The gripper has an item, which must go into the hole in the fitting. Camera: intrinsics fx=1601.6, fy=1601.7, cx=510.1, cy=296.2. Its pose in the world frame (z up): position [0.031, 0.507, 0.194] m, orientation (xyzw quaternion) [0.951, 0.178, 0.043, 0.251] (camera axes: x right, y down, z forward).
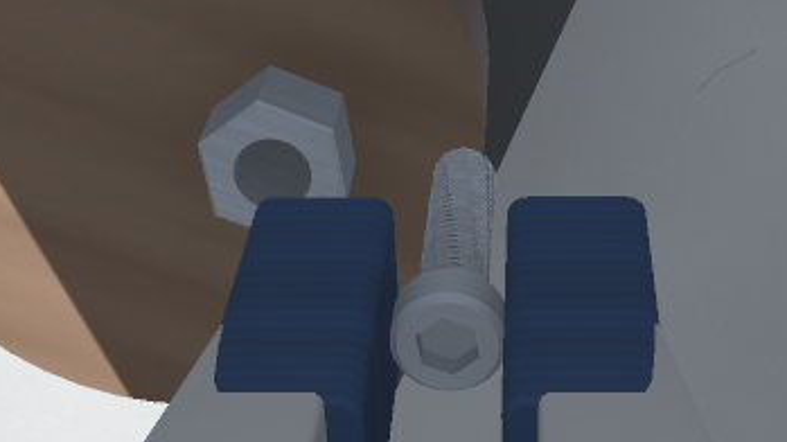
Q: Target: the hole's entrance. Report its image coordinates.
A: (272, 174)

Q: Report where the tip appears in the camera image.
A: (464, 174)

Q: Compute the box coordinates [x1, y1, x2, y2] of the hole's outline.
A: [233, 138, 311, 209]

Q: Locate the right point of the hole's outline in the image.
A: (311, 182)

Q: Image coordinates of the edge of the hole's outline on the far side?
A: (266, 208)

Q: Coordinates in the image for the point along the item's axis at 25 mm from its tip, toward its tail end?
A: (451, 313)

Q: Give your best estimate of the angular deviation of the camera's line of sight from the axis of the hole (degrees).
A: 27°

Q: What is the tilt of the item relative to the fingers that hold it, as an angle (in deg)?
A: 1°

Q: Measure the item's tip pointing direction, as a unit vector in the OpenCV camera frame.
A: [0.02, -0.52, 0.86]

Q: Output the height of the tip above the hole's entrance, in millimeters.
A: 3 mm

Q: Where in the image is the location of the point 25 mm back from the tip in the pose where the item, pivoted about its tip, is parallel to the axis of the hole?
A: (454, 306)

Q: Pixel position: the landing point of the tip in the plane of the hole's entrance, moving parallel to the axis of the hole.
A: (465, 163)

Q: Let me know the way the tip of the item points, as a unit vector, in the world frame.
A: [0.00, 0.03, -1.00]

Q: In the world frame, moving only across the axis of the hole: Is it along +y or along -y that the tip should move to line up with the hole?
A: -y

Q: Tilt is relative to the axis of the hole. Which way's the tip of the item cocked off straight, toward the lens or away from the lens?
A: Toward

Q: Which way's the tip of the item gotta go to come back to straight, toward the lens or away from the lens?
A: Away

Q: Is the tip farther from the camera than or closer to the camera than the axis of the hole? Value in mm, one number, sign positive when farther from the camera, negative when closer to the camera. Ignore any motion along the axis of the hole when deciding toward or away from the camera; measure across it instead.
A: -5

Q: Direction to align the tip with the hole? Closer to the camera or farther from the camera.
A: farther

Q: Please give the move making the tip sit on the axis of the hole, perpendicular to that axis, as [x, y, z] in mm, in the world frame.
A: [-16.9, -7.9, 0.0]

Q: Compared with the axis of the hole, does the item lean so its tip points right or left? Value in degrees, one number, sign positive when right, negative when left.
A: 0
